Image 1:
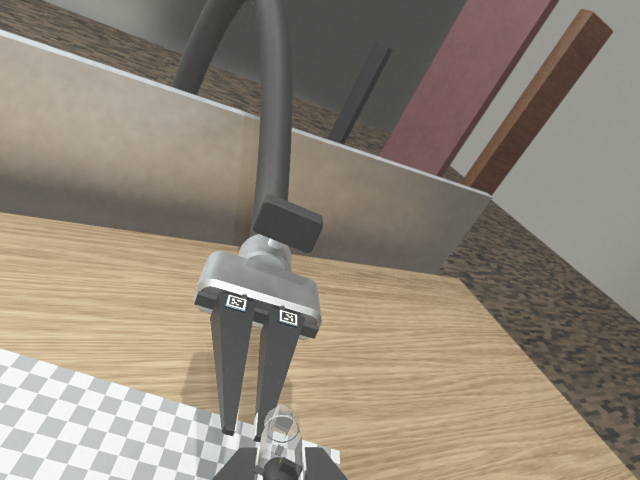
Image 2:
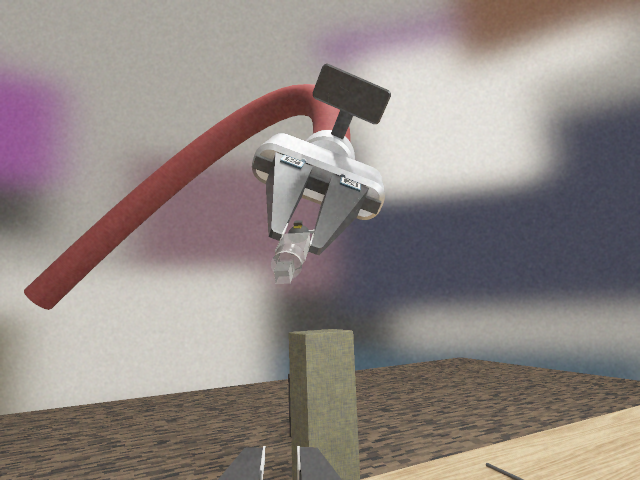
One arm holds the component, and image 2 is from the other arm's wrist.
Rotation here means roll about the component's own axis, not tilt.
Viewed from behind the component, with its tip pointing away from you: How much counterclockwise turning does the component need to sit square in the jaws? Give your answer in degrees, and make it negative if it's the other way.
25

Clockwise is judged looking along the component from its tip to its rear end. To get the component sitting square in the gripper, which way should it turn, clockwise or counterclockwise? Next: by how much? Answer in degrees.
25 degrees clockwise

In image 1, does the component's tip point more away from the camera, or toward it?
away

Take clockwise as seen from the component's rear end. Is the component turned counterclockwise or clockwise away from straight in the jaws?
clockwise
